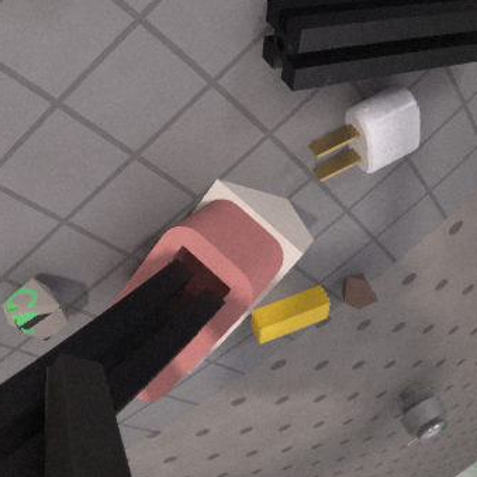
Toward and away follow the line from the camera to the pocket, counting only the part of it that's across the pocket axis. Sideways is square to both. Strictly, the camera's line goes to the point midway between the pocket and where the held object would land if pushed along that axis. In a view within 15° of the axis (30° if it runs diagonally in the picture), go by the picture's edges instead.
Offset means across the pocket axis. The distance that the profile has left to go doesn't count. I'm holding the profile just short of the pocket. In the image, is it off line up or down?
down
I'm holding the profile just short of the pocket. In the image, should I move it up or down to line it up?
up
